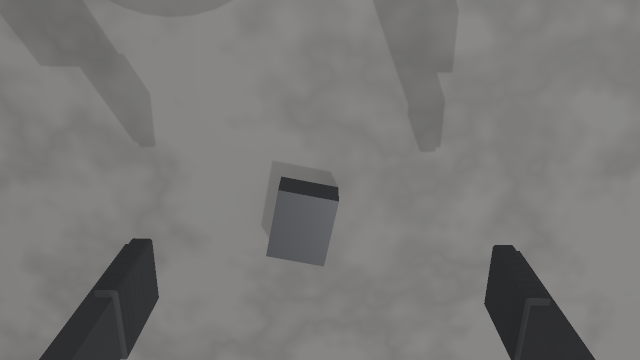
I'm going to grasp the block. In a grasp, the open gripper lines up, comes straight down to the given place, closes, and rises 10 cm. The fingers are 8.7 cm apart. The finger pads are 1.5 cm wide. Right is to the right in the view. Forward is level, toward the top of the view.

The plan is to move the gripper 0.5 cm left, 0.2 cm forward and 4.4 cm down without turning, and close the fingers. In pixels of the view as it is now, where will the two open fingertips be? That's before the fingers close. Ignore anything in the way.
(178, 194) and (435, 198)

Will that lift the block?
Yes
